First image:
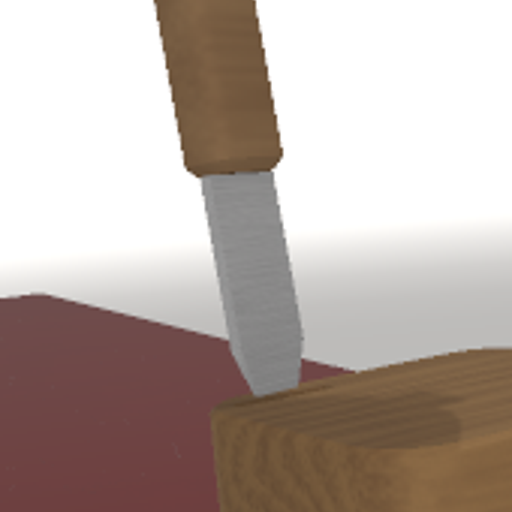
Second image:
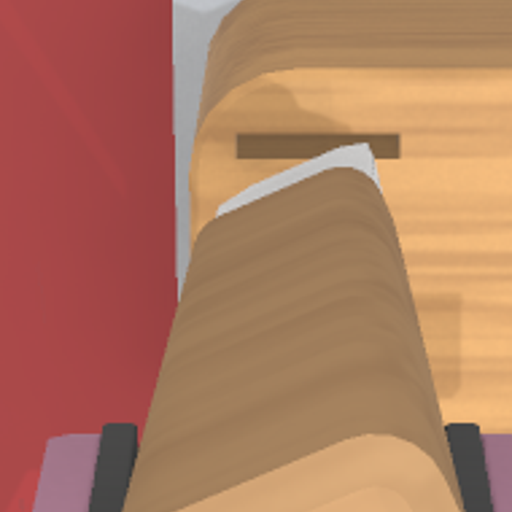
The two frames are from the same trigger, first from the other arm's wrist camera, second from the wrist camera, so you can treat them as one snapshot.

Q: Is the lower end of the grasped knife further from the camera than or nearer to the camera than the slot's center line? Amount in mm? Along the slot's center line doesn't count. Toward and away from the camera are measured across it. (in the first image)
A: 3.4 mm nearer

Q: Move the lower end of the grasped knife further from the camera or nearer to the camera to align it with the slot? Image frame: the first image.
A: Further
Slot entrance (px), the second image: [318, 145]
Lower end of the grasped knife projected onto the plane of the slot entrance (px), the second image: [296, 166]

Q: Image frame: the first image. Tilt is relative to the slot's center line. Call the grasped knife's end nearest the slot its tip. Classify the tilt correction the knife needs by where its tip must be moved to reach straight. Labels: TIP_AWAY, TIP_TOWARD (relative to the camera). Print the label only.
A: TIP_AWAY

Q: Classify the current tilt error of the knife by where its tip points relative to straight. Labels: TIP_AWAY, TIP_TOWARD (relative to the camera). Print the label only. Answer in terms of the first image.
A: TIP_TOWARD
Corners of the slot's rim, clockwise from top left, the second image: [236, 132], [400, 132], [399, 158], [236, 158]
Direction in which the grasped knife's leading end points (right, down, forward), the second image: [0.01, -0.13, 0.99]
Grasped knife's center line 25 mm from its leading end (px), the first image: [250, 246]
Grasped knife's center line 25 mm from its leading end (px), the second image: [295, 215]
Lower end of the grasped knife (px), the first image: [276, 391]
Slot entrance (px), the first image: [282, 396]
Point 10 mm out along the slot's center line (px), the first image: [277, 339]

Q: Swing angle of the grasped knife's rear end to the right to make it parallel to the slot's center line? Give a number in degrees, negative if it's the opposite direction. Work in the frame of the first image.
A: 5

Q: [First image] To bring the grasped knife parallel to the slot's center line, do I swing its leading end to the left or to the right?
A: Left
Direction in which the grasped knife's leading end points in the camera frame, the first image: [0.18, 0.98, 0.04]
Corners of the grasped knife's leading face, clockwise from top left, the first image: [255, 396], [293, 387], [298, 386], [260, 396]

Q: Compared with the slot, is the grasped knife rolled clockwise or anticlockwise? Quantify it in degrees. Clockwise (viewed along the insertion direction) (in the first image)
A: 24° anticlockwise
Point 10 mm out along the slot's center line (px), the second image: [319, 175]
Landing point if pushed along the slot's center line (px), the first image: [277, 400]
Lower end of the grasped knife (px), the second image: [296, 171]
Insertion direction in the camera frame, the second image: [0.00, -0.29, 0.96]
